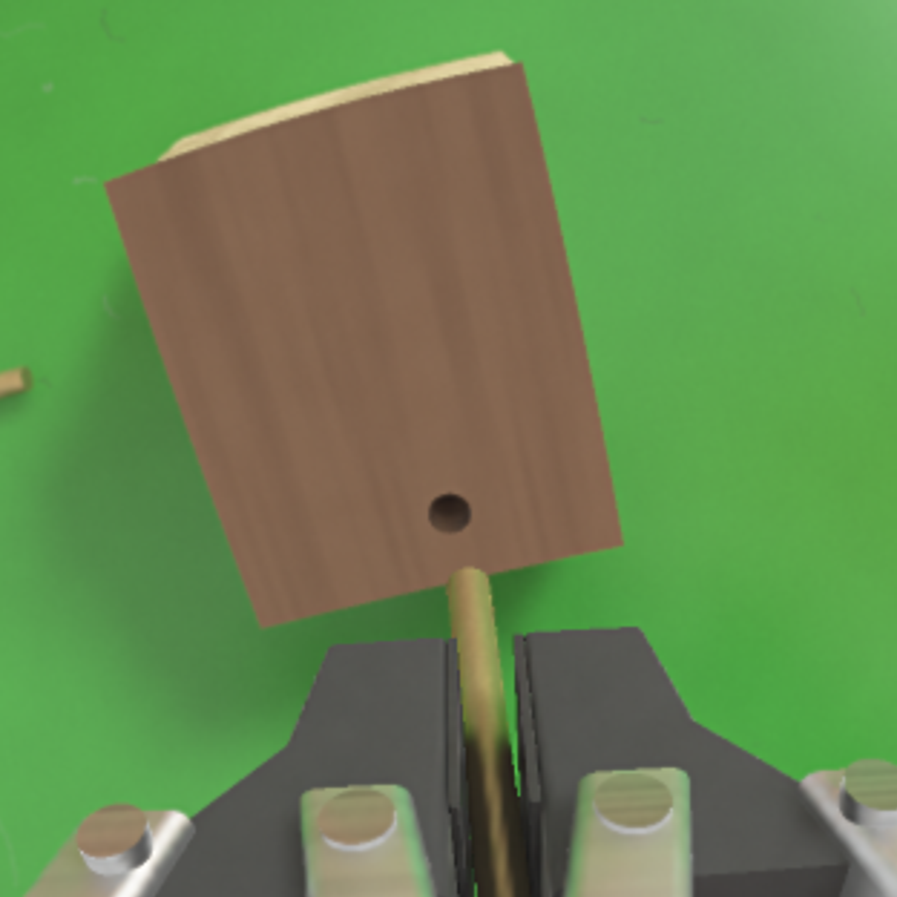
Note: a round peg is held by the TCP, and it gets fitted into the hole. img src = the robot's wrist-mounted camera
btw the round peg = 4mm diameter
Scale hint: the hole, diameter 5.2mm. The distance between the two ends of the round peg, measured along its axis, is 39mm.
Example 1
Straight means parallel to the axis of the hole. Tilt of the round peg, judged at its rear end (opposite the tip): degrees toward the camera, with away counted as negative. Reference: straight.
-16°

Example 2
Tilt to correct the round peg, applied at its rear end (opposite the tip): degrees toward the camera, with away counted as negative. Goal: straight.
16°

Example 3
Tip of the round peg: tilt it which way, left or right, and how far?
3° to the right

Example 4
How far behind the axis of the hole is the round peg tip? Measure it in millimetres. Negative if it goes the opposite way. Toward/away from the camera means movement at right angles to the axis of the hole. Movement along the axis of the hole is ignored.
-2.0

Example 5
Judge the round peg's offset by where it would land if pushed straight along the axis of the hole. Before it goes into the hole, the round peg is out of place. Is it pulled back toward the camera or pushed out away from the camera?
Pulled back

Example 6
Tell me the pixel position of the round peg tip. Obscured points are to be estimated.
[467, 583]

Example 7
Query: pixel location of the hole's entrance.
[449, 513]

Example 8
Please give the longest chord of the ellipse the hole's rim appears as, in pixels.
44 px

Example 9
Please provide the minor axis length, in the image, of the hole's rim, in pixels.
40 px

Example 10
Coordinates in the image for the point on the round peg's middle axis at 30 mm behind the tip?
[498, 846]

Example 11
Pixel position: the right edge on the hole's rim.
[471, 513]

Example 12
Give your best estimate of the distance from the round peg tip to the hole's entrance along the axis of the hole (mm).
24.2 mm

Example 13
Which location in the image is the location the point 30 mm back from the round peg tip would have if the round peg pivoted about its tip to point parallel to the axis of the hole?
[475, 765]
